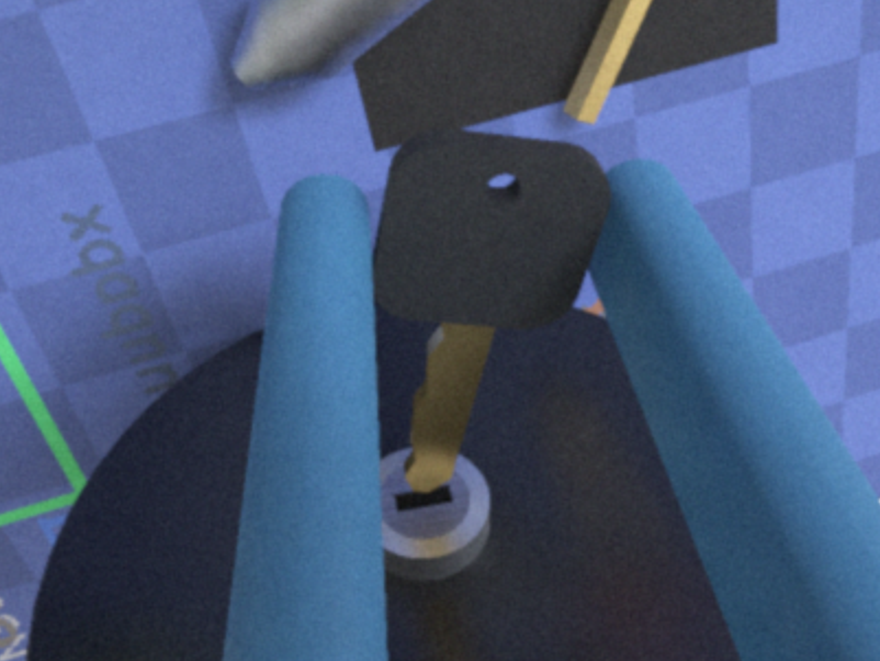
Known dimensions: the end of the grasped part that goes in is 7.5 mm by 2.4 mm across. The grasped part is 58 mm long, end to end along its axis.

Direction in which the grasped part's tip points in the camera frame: [-0.18, 0.86, 0.48]
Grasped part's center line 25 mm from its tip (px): [454, 357]
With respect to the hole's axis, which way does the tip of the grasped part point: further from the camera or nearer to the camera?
Further
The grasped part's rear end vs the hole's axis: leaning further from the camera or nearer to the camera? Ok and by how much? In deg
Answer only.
4 deg nearer
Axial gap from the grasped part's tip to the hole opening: 3.5 mm
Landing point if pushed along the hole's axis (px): [420, 501]
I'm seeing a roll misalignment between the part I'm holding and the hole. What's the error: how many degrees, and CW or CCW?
7° CW
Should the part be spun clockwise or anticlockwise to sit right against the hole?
anticlockwise
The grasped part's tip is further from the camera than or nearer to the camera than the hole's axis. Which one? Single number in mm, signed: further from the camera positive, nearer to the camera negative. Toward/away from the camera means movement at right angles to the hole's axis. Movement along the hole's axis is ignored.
-0.5
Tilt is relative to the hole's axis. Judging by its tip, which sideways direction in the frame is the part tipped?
Left
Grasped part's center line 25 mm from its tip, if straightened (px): [416, 346]
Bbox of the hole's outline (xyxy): [393, 484, 453, 512]
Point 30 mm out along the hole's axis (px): [419, 335]
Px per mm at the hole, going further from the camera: 5.8
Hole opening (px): [423, 498]
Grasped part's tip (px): [420, 483]
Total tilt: 12 deg
